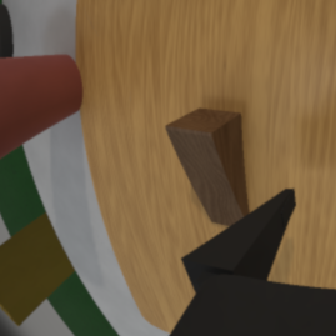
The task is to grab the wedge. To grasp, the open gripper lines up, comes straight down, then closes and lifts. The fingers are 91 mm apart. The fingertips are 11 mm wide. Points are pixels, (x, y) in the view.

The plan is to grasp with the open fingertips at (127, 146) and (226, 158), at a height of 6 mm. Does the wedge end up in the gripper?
No.
